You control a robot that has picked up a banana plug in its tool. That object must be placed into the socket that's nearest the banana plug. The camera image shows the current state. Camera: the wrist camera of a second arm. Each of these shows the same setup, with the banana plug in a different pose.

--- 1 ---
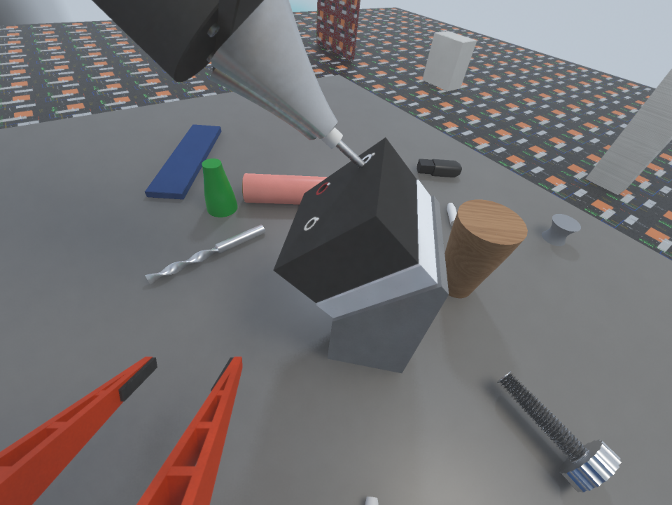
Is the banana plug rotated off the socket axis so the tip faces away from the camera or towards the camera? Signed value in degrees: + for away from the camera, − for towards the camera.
-2.0
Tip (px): (362, 165)

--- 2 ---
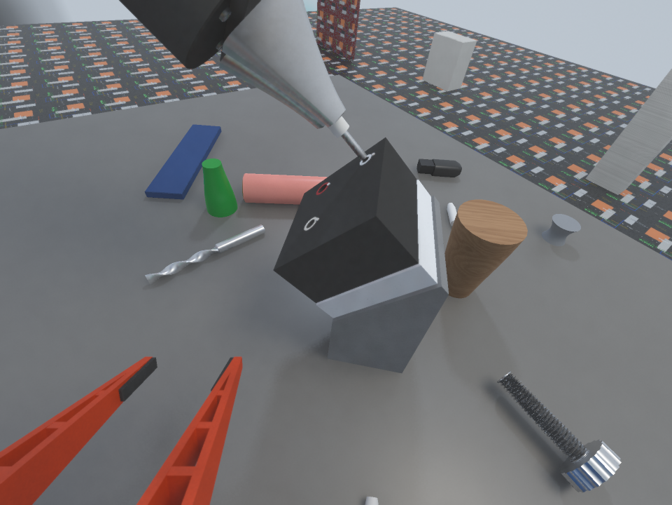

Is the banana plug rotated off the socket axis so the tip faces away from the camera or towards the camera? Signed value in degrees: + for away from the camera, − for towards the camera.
0.0
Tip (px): (364, 158)

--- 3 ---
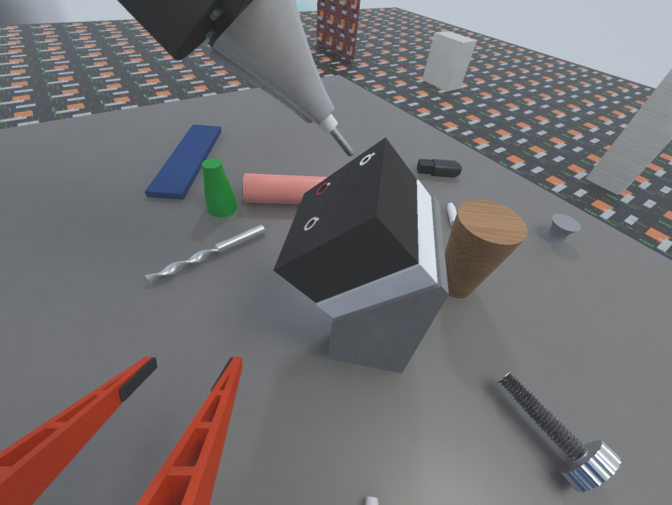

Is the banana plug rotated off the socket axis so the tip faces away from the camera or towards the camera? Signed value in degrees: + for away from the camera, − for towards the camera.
5.1
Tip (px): (351, 154)

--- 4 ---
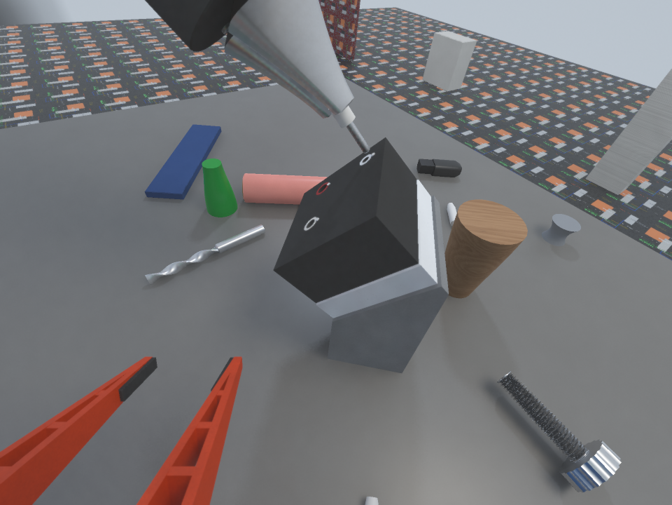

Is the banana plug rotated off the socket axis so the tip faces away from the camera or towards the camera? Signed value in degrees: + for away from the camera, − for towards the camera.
3.3
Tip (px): (367, 151)
